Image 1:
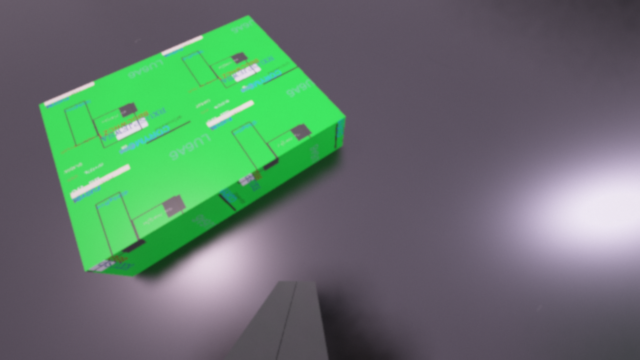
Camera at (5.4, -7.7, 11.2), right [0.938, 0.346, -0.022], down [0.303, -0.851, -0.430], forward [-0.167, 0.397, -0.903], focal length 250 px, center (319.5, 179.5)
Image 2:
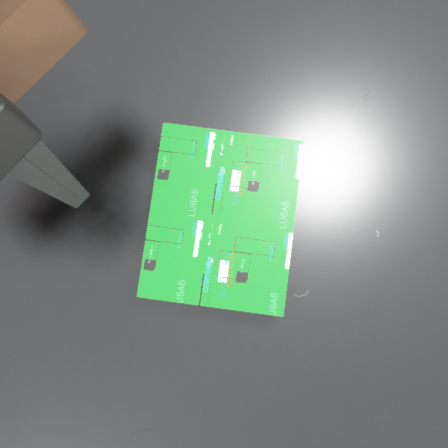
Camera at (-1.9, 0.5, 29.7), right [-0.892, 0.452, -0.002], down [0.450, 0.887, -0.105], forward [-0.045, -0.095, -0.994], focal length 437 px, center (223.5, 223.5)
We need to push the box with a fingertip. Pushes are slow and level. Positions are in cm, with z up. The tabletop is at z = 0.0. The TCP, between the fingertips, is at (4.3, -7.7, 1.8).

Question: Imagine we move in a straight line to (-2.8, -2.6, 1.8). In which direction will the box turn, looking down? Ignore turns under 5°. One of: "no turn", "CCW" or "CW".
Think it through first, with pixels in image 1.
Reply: The push goes from (297, 287) to (199, 122).
In image 1, it goes mostly up.
The center of mass is at (199, 126). Projected to the push's height, it's at (193, 118).
The push's line passes through the center of mass.
Pushing up, through the center of mass, slides it with almost no turn.
Answer: no turn

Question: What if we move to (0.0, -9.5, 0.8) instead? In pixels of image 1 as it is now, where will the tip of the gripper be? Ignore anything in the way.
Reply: (178, 294)

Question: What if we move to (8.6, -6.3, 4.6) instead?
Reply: (473, 291)

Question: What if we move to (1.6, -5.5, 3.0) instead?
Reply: (247, 195)

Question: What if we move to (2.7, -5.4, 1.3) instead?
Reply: (284, 217)

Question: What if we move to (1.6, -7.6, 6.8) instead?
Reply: (134, 219)

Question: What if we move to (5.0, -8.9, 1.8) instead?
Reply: (300, 334)
